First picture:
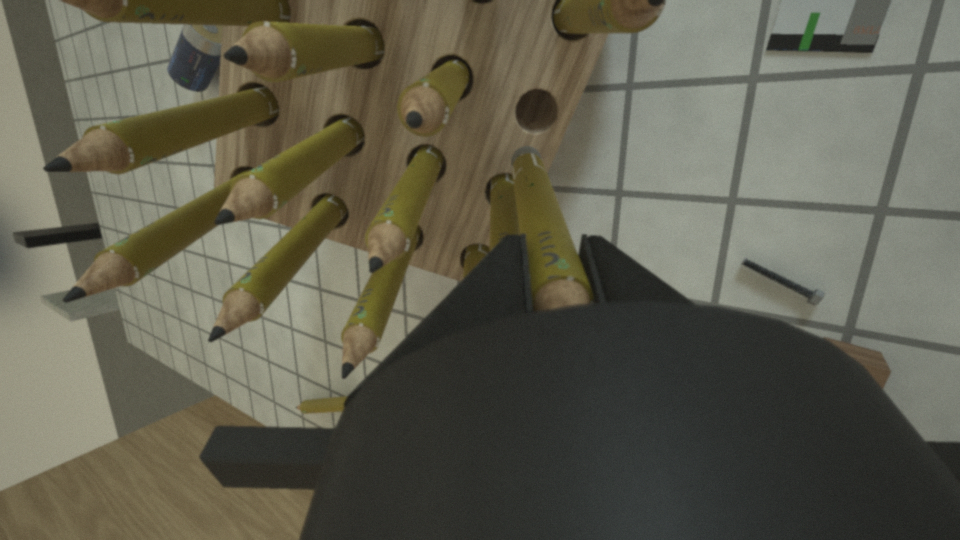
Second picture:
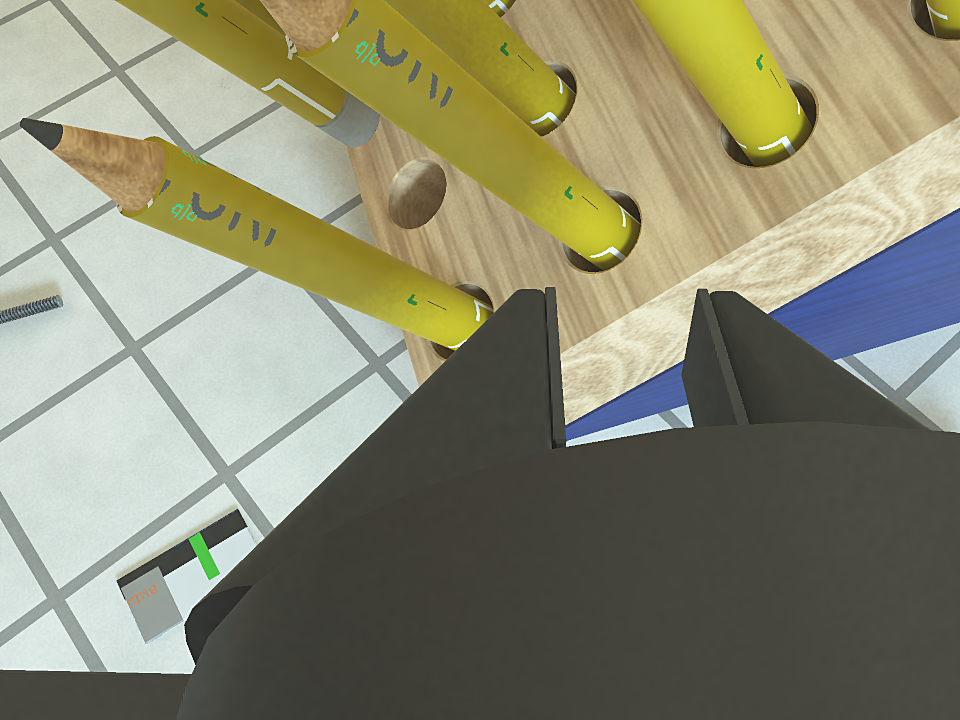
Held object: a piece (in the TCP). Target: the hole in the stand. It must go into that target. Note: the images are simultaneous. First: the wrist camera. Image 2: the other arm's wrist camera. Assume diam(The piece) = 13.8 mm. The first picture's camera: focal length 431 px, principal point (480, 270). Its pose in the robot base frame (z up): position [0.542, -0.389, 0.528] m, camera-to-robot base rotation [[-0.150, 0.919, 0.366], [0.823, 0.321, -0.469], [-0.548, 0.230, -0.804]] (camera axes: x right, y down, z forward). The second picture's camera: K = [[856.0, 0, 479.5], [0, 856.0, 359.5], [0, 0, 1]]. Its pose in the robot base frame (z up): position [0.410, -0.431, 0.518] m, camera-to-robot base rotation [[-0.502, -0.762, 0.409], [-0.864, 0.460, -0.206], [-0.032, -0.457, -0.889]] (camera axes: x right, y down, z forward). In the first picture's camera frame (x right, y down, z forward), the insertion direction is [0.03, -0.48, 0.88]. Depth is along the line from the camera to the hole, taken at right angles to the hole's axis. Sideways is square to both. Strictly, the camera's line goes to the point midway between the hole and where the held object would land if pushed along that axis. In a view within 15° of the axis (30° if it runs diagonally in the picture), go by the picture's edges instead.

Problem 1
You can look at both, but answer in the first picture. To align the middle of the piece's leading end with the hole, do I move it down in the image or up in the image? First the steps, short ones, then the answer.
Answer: Leading end at (526, 160), hole at (536, 111)
Gap along the axis ≈ 11.5 mm
Pushed straight in, it lands at (524, 154)
Its miss has a component of 42.9 px down in the image
Scale that way ≈ 2.2 px/mm
Offset = 42.9 / 2.2 = 19.5 mm
Final answer: up

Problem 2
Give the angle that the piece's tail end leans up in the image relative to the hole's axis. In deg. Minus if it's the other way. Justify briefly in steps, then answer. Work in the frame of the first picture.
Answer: Leading end at (526, 160)
50 mm back along its center line: (535, 197)
If it were straight, that would be at (535, 197)
The difference has a component of 0.0 px up in the image
At about 2.71 px/mm, that's 0.0 / 2.71 = 0.0 mm
Its tail end leans asin(0.0 / 50) = 0° that way
Final answer: 0
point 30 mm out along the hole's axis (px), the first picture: (542, 123)
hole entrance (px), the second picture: (415, 193)
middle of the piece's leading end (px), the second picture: (362, 124)
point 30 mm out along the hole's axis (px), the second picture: (336, 144)
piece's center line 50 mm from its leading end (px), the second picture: (208, 21)
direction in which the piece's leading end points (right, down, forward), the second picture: [0.56, 0.23, 0.80]
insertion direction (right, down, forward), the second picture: [0.56, 0.23, 0.80]
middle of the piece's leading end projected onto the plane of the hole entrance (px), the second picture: (390, 143)

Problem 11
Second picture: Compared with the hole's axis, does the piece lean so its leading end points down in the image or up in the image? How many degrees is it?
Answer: 0 deg
